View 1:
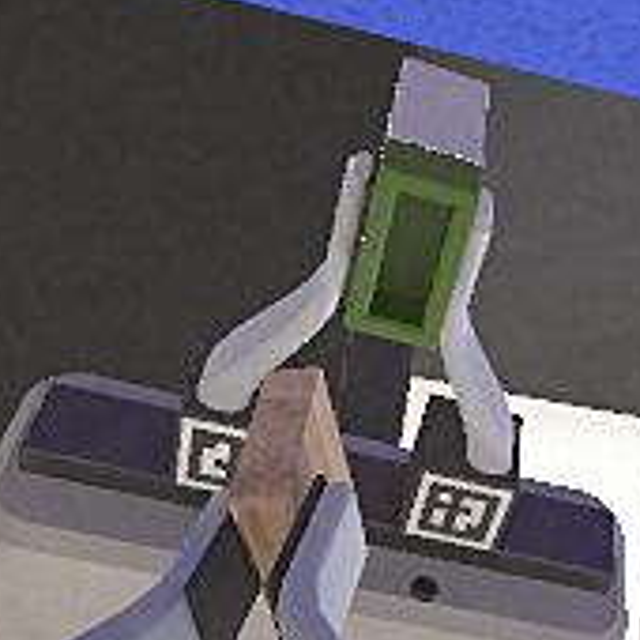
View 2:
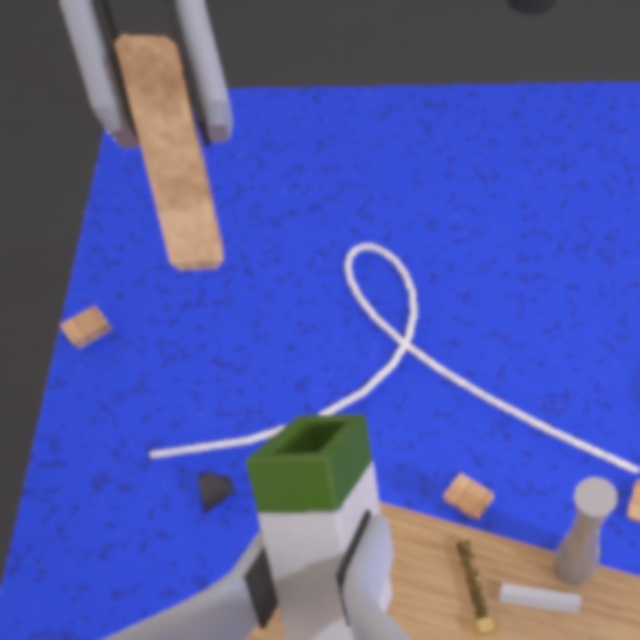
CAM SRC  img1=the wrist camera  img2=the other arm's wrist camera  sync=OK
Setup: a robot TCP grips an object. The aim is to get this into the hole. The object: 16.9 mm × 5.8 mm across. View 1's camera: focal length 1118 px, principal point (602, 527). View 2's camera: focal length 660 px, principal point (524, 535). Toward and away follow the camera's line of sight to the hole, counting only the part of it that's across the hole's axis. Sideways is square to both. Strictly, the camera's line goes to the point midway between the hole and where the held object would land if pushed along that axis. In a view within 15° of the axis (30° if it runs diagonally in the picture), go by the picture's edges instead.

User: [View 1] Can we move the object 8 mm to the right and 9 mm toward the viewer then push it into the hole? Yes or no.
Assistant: No. Twist the object 22.8° clockwise, as seen from its rear end. Then make that move, and slide it straight in.
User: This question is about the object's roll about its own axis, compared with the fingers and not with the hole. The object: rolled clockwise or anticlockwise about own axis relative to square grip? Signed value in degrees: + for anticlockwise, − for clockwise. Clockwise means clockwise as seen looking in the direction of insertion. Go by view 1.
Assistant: -0.3
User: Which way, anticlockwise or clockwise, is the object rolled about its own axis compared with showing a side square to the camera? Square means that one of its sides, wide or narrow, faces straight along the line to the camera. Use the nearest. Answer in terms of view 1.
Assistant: anticlockwise
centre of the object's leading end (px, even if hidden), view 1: (312, 426)
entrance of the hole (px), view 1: (409, 264)
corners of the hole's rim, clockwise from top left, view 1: (397, 192), (454, 209), (420, 330), (367, 316)
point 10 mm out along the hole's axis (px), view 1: (403, 305)
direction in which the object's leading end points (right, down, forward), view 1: [-0.05, -0.67, 0.74]
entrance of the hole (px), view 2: (310, 433)
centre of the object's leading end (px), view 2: (201, 266)
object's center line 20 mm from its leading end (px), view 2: (159, 84)
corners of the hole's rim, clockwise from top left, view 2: (268, 452), (306, 418), (347, 417), (315, 451)
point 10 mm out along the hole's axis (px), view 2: (299, 370)
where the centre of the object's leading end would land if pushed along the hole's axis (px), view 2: (244, 453)
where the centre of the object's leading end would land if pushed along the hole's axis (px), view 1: (340, 308)
